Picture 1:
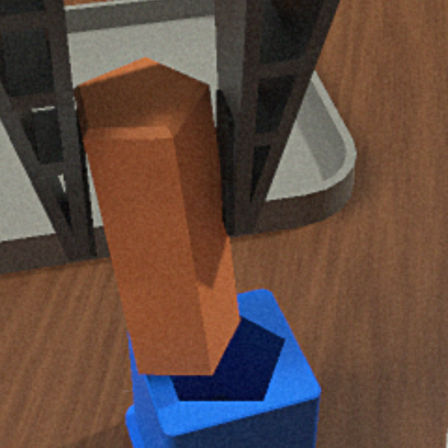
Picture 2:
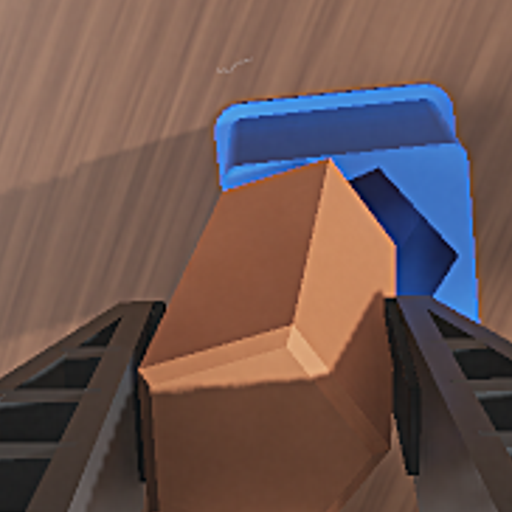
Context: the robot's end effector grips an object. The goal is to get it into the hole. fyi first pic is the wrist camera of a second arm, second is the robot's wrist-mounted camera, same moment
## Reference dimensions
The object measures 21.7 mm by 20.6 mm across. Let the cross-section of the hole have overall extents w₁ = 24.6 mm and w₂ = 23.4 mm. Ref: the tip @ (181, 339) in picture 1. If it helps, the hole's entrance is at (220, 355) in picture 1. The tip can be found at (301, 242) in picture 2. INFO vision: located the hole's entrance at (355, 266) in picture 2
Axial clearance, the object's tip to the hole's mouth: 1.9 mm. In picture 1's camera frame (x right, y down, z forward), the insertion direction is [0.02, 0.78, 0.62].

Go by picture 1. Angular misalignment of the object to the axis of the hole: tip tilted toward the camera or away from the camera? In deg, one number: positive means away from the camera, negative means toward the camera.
1.4
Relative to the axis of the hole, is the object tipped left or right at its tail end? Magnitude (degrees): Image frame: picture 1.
5.5° left
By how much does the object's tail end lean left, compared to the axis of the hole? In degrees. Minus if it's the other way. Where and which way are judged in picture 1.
5.5
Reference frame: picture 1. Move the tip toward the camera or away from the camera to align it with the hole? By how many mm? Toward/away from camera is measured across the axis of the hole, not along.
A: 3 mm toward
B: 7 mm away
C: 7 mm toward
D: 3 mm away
A
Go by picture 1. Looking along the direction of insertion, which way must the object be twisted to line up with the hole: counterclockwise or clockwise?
counterclockwise
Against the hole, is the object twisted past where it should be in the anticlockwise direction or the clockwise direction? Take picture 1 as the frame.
clockwise
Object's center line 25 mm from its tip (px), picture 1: (164, 245)
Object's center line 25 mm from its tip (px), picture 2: (284, 314)
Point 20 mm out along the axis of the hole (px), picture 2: (367, 323)
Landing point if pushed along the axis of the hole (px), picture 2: (301, 237)
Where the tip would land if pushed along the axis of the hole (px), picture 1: (181, 345)
